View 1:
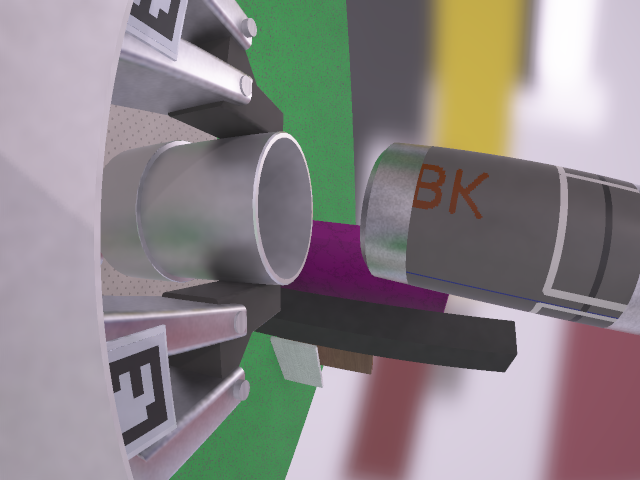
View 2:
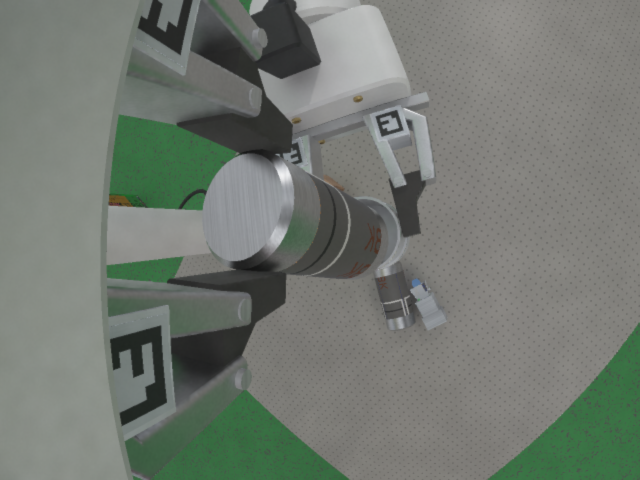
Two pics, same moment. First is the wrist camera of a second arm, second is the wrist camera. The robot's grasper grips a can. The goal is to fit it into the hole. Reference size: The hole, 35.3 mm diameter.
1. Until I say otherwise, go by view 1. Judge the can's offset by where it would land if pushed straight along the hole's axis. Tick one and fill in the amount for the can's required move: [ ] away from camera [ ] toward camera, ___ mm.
Toward camera, 3.9 mm

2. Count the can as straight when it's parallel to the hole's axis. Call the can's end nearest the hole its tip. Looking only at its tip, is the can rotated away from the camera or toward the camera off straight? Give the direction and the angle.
Away from the camera, 11°

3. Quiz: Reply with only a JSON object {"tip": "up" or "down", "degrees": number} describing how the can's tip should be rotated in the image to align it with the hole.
{"tip": "down", "degrees": 9}

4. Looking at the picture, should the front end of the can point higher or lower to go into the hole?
lower
